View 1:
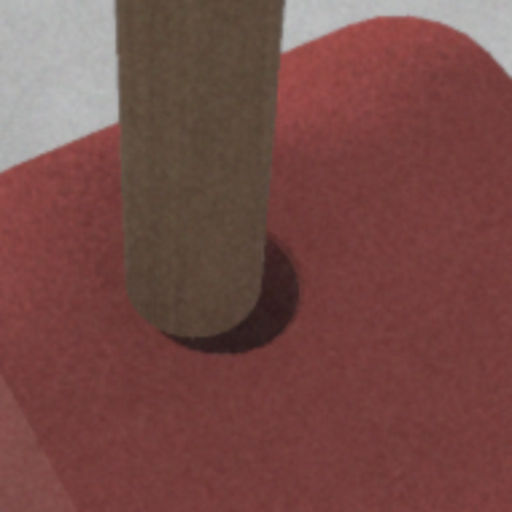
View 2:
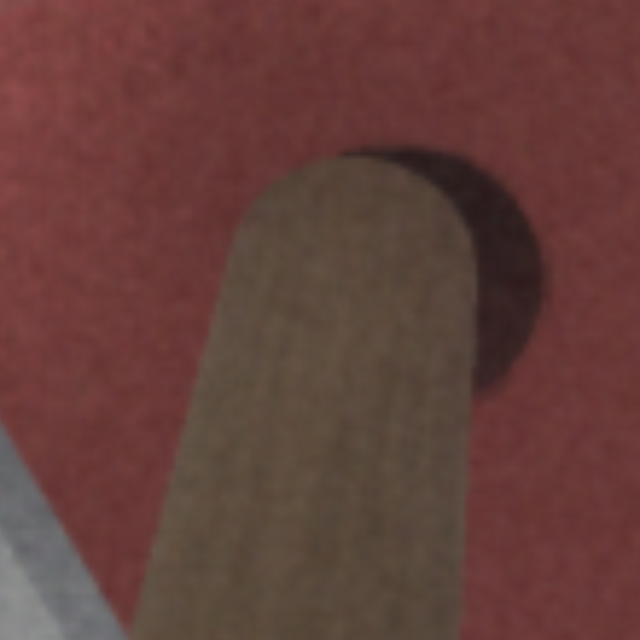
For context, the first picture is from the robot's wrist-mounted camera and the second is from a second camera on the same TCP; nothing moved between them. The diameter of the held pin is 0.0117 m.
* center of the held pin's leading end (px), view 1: [193, 278]
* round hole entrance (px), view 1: [221, 284]
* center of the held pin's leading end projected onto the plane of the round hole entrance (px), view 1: [193, 279]
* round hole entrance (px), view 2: [403, 285]
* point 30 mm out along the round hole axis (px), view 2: [375, 547]
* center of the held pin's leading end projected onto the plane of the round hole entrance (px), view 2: [352, 274]
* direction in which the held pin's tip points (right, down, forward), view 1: [0.03, 0.62, 0.79]
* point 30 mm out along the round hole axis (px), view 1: [232, 50]
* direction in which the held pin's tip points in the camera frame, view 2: [0.00, -0.21, 0.98]
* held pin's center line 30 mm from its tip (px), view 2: [312, 535]
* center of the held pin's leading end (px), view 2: [352, 275]
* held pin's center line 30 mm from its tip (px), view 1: [198, 43]
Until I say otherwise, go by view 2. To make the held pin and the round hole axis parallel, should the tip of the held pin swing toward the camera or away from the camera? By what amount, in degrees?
0 degrees
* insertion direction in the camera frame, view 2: [0.00, -0.21, 0.98]
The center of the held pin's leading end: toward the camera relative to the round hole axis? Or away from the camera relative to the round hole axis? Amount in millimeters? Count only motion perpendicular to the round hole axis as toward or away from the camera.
0 mm
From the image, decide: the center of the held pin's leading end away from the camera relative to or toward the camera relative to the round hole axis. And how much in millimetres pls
0 mm
